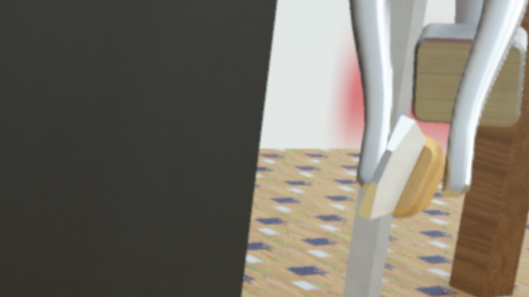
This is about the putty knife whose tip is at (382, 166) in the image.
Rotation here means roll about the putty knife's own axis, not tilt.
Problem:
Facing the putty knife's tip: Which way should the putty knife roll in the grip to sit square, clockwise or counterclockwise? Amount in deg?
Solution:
counterclockwise, 19 deg
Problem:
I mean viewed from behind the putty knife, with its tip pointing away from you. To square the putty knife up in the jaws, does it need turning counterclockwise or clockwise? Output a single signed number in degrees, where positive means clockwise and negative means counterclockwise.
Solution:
19
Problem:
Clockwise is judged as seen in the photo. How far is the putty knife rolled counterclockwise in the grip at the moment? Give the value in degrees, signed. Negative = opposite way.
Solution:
-19
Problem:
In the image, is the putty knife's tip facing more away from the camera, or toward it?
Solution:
toward
